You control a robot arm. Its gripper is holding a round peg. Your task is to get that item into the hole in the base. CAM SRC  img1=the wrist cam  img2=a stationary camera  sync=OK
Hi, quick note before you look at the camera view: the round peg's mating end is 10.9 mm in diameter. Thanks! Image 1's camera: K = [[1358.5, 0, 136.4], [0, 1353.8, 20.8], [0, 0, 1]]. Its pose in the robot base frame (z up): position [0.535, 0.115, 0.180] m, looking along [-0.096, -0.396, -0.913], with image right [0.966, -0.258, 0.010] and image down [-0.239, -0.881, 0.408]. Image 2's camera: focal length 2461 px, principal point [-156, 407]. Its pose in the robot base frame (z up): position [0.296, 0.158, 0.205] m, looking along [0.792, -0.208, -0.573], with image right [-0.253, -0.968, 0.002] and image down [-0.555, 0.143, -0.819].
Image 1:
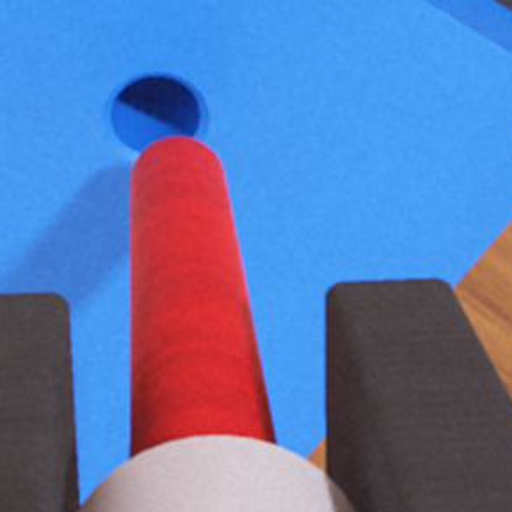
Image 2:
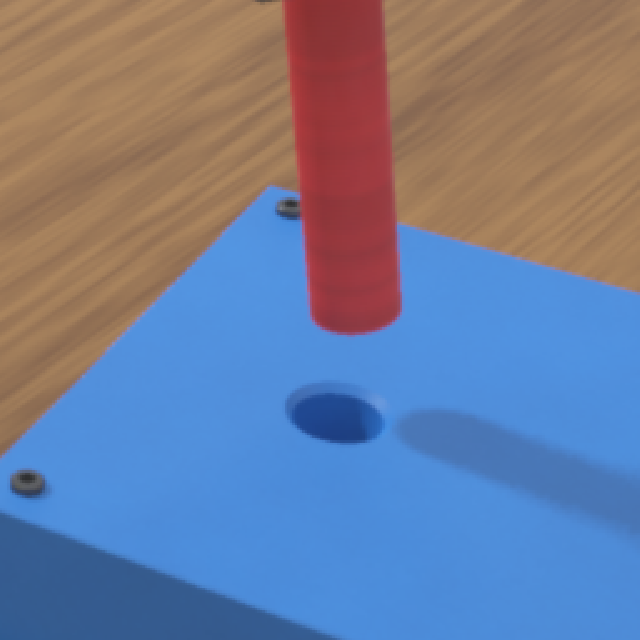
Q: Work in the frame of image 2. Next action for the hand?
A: Tilt the round peg's tail end 10 deg right and 3 deg away from the camera, pivoting on its tip. Move the round peg 2.3 mm towards the camera. Then slide it straight in.

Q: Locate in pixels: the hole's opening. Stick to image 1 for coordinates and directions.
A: [155, 120]

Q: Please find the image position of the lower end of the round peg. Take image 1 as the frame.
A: [177, 181]

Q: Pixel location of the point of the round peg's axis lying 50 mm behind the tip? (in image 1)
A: [199, 403]

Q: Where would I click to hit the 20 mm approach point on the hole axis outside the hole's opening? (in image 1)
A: [159, 206]

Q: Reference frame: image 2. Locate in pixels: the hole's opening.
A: [339, 411]

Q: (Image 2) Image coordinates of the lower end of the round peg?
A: [356, 309]

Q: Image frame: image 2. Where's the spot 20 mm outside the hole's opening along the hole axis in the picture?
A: [359, 272]

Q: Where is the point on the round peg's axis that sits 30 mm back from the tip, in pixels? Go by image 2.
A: [339, 89]

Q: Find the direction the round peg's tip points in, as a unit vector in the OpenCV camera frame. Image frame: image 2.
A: [0.18, 0.80, 0.57]

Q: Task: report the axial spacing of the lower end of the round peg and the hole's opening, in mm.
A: 13.4 mm

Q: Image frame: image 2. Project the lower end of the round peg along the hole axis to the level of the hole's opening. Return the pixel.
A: [342, 401]

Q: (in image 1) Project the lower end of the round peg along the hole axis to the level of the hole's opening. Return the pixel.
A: [173, 125]

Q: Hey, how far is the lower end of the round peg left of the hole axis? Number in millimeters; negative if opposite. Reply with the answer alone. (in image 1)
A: -2.2

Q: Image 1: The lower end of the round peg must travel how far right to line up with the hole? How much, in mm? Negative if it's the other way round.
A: -2.2

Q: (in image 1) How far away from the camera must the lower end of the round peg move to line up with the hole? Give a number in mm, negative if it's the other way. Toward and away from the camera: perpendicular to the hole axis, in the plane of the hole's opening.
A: -0.9
